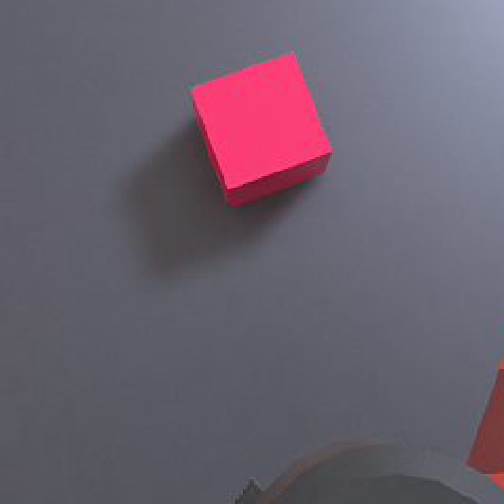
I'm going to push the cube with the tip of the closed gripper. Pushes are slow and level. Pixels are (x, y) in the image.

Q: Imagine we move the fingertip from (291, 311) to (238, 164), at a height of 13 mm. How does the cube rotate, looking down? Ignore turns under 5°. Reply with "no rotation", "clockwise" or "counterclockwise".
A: clockwise
